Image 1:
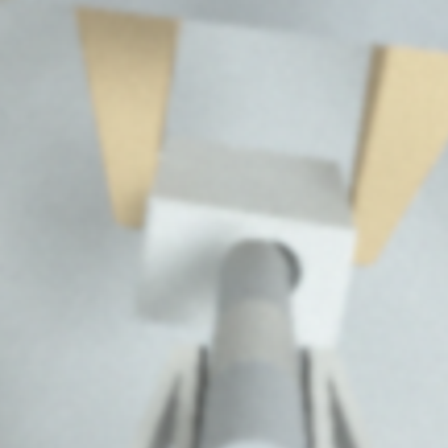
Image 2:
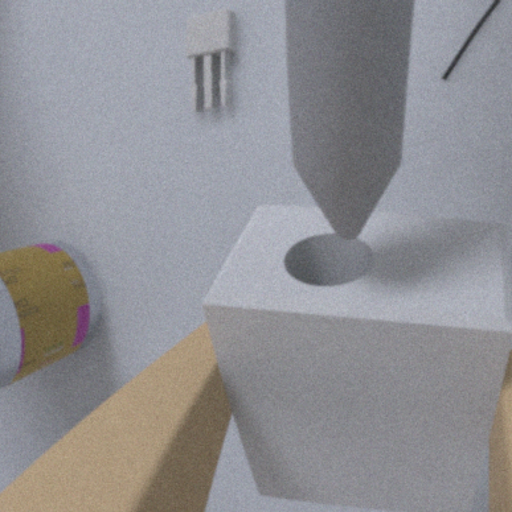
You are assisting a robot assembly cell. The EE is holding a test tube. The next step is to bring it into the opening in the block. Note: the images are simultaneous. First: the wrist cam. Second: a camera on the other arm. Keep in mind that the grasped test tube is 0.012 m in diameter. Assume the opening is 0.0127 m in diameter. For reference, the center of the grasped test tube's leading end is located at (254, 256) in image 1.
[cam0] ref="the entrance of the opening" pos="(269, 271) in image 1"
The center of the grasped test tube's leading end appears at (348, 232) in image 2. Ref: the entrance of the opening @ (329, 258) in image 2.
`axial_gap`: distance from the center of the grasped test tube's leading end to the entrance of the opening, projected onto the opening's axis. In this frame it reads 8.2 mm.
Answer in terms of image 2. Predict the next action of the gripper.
Tilt the test tube's tail end 6.7 deg farther from the camera, pivoting on its tip. Move the test tube 3 mm left and 6 mm farther from the camera. Then push it straight in.
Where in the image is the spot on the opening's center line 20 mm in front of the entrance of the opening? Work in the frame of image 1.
(270, 313)
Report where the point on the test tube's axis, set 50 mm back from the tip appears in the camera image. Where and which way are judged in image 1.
(254, 341)
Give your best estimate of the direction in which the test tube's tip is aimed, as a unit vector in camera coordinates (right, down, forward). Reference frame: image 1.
[0.03, 0.03, 1.00]
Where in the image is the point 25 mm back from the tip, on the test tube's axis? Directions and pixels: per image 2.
(348, 34)
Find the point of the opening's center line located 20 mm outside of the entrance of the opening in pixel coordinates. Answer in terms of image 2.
(325, 123)
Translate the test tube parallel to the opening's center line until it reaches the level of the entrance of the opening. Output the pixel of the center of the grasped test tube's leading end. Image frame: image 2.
(349, 284)
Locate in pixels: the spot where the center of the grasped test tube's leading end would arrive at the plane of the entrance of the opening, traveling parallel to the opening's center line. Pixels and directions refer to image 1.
(254, 241)
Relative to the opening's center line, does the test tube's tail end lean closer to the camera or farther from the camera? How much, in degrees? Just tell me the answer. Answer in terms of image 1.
Closer, 6.7 deg
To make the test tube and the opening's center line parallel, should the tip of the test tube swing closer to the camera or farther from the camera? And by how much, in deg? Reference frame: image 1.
Closer, 6.7 deg
